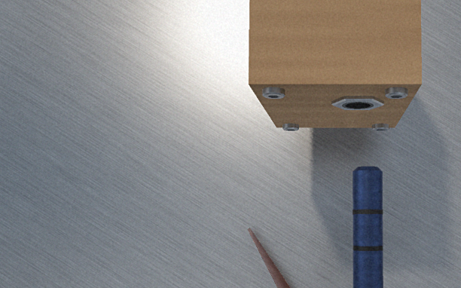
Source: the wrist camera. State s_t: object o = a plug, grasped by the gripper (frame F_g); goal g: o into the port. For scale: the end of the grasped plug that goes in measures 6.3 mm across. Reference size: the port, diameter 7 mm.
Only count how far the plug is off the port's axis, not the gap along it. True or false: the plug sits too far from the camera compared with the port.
False
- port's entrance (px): (357, 105)
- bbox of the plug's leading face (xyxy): [357, 166, 377, 168]
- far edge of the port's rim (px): (357, 108)
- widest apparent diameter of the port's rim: 25 px
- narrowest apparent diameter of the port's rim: 6 px
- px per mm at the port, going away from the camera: 0.8
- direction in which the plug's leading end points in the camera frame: [0.00, -1.00, 0.08]
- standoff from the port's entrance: 20.1 mm
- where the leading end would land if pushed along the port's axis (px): (367, 74)
